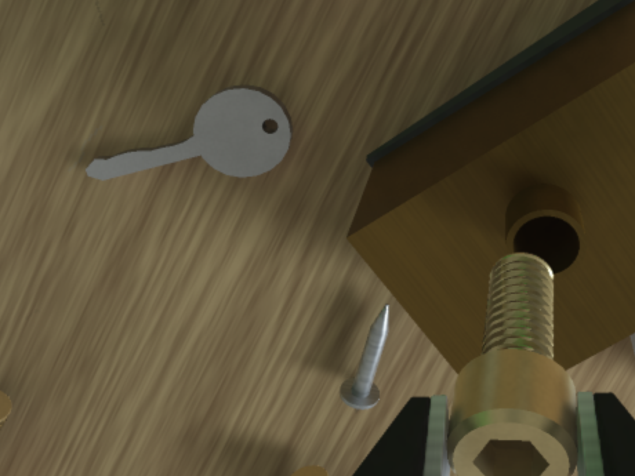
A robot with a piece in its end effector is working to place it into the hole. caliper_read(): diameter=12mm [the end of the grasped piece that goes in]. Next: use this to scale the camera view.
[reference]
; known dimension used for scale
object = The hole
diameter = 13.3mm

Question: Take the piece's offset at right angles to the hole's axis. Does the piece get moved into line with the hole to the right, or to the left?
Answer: right

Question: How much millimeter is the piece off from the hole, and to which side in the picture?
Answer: 5 mm to the left

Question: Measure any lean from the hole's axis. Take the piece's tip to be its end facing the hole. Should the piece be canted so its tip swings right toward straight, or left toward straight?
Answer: Left

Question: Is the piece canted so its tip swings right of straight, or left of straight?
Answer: Right

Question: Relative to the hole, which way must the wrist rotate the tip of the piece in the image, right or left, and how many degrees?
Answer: Left, 4.5 degrees

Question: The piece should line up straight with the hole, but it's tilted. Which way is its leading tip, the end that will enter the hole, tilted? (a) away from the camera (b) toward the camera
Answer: b

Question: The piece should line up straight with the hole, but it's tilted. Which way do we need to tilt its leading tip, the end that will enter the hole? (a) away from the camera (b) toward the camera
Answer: a
